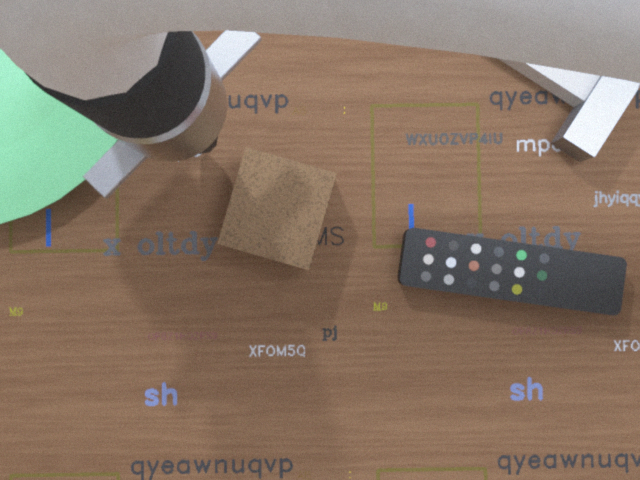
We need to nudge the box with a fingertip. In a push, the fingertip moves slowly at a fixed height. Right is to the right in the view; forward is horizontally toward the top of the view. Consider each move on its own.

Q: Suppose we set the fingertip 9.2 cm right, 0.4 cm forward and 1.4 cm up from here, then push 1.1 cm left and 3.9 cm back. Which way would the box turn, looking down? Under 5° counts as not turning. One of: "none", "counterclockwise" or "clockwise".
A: clockwise

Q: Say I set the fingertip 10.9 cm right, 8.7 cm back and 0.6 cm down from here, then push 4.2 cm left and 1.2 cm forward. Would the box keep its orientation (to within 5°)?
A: No

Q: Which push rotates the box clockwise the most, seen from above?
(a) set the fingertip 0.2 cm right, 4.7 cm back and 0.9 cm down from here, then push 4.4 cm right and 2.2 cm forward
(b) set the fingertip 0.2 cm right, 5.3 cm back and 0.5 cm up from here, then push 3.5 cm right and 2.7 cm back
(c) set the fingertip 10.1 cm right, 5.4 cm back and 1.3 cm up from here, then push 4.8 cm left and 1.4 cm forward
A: (a)

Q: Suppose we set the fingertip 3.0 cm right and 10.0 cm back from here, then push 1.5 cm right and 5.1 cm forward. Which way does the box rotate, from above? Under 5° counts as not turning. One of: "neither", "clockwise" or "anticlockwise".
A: clockwise

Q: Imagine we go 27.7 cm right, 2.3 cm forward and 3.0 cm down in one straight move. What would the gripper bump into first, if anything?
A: The box

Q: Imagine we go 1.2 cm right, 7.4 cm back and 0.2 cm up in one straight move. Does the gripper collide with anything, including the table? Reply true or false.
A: true
